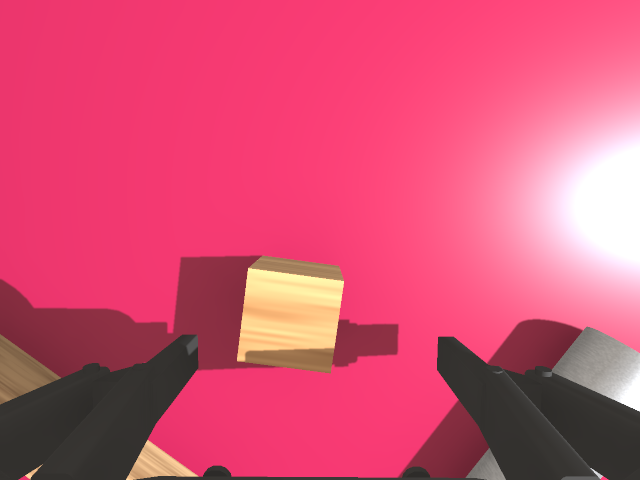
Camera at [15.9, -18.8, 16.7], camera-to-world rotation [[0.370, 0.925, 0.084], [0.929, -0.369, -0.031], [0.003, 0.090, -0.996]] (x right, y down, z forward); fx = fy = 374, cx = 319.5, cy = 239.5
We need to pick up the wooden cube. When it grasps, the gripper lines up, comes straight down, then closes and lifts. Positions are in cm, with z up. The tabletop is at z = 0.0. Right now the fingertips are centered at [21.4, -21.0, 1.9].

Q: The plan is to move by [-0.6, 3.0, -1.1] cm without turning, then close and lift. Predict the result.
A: A finger hits the wooden cube on the way in.

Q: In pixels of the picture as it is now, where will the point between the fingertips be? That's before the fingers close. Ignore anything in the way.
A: [376, 306]

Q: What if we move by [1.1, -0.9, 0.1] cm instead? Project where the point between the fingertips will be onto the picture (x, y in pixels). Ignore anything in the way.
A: [306, 386]

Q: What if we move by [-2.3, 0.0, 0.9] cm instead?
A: [295, 308]
